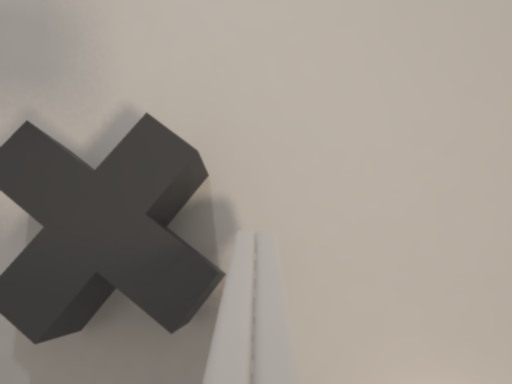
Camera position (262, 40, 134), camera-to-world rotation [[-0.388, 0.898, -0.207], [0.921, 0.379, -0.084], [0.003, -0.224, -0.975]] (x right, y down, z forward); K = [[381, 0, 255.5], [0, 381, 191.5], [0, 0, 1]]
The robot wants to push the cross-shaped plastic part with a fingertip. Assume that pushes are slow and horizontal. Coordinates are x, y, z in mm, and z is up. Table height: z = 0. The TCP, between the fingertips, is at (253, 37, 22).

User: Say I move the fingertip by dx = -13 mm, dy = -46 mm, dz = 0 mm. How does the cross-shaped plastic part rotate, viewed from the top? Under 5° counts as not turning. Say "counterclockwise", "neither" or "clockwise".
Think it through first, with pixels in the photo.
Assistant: The push goes from (255, 242) to (133, 145).
In the photo, it goes mostly left.
The center of mass is at (112, 226). Projected to the push's height, it's at (101, 222).
The push's line passes above the center of mass.
Pushing left, above the center of mass, turns it counterclockwise.
Answer: counterclockwise

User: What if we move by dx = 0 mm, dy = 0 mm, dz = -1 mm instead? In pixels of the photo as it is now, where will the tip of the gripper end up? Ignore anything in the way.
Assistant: (255, 242)
